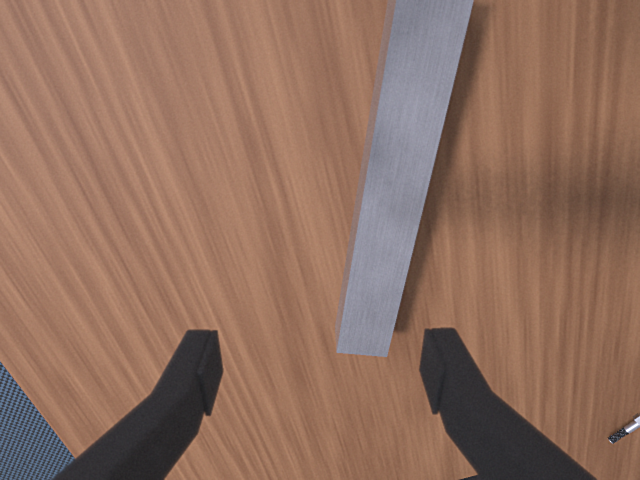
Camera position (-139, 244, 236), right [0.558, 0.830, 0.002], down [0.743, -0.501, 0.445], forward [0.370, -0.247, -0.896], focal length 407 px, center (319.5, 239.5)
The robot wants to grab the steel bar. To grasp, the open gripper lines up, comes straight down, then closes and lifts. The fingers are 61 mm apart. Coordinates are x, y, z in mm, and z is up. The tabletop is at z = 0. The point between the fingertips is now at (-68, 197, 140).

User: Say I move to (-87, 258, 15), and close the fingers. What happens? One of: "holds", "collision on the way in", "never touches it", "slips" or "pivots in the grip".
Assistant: pivots in the grip

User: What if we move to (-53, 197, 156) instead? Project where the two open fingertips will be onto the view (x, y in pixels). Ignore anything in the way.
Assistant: (243, 424) and (459, 422)

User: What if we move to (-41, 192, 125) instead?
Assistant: (268, 376) and (435, 375)

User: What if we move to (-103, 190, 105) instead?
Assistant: (163, 229) and (335, 228)

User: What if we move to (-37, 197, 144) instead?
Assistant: (280, 419) and (468, 418)

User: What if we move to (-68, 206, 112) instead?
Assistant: (256, 286) and (425, 284)

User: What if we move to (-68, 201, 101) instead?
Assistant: (249, 276) and (406, 275)

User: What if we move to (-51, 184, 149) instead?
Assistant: (217, 421) and (414, 420)
